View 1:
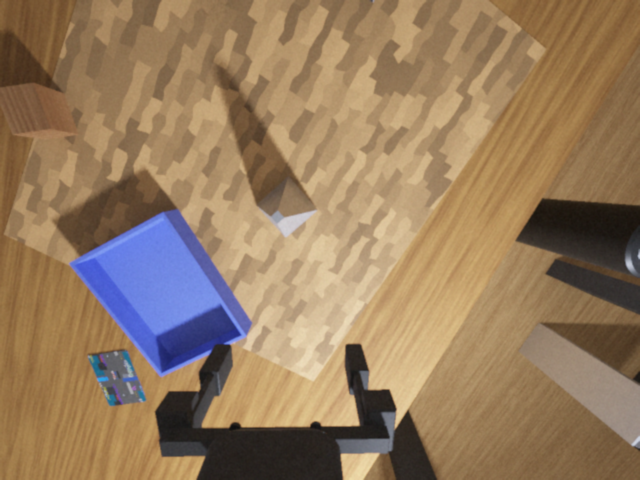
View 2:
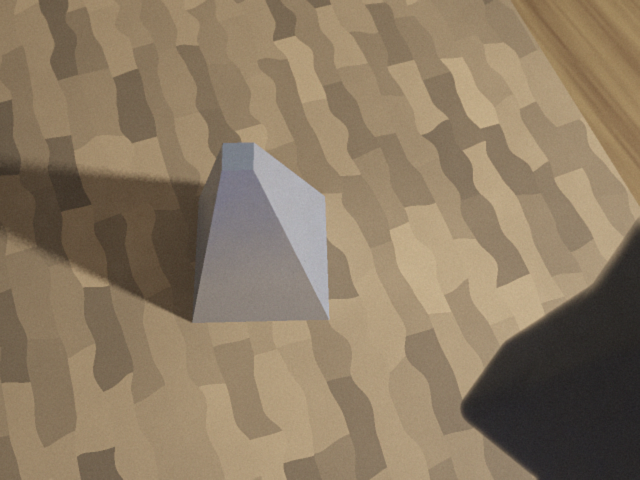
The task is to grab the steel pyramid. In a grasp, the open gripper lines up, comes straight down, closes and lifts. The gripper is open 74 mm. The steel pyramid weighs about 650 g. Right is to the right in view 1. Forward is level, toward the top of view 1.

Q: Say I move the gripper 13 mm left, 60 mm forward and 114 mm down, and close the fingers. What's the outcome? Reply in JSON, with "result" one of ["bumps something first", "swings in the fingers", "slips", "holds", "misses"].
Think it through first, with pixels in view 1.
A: Open fingertips: (250, 231) and (320, 231)
Their height above the table: 35 mm
Way in: clear.
The fingers overlap it by 22 mm from their tips.
They meet a corner or a slope.
That's too steep for friction to hold.
Answer: {"result": "slips"}
